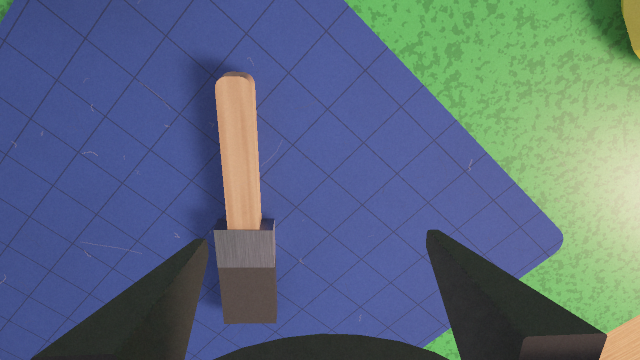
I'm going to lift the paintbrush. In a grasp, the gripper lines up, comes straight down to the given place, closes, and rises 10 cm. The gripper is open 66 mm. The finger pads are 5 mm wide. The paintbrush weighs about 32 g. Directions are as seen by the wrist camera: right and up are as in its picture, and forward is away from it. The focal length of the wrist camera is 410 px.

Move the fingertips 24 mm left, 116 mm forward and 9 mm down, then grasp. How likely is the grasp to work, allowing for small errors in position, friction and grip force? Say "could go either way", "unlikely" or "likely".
unlikely

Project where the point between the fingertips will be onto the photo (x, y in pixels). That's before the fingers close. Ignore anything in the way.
(277, 226)

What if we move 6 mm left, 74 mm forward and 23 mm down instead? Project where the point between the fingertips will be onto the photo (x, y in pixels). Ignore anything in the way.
(306, 266)

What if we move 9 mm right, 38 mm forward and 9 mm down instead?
(340, 249)

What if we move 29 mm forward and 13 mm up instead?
(317, 196)
